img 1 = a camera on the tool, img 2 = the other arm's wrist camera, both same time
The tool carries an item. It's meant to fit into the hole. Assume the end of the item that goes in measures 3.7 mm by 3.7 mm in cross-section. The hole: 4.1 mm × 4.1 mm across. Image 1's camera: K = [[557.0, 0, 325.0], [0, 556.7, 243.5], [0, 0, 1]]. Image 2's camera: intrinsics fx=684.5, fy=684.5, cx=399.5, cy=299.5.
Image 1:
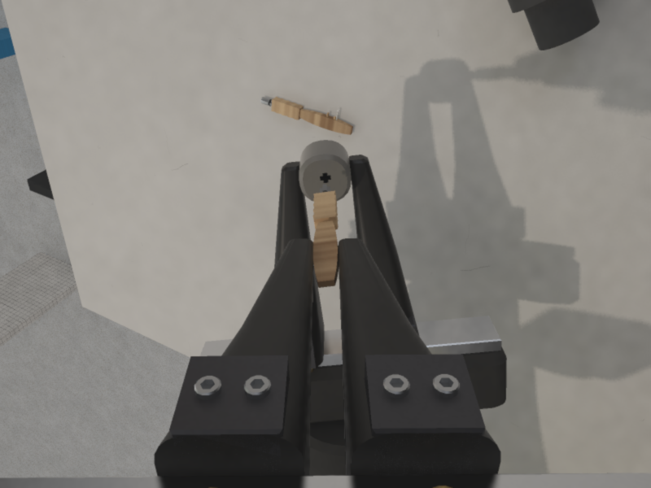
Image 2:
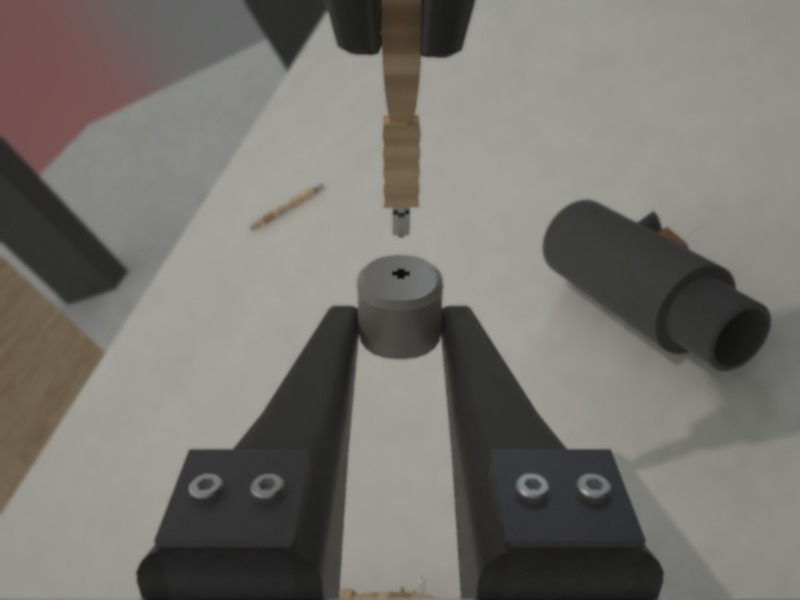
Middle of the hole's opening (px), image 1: (325, 177)
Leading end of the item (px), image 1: (325, 188)
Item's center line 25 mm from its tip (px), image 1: (325, 222)
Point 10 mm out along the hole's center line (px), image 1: (325, 189)
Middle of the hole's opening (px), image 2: (401, 273)
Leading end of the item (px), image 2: (401, 233)
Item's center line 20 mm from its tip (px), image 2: (401, 149)
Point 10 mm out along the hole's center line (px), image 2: (401, 236)
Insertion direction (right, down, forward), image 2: [0.00, 0.78, 0.62]
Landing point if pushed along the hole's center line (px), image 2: (401, 272)
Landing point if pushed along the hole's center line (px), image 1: (325, 176)
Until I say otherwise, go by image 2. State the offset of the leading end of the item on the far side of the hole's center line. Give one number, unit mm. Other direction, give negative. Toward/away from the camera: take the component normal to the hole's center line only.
1
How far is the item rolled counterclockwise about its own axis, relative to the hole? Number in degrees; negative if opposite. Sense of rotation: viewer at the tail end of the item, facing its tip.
1.7
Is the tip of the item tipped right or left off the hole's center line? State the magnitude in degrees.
0.1° left
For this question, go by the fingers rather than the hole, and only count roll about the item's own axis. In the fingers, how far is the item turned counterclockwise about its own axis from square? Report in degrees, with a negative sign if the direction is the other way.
7.9
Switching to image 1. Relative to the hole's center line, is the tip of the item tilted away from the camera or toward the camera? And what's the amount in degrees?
0.1° away
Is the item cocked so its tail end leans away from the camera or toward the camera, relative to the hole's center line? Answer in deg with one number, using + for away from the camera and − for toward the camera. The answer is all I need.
-0.1
